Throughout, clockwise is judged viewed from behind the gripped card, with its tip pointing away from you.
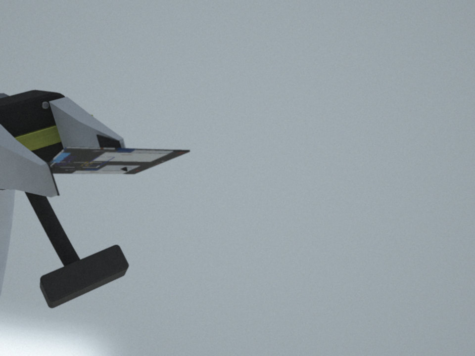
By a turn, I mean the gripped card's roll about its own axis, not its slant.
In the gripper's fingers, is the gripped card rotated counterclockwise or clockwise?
Counterclockwise
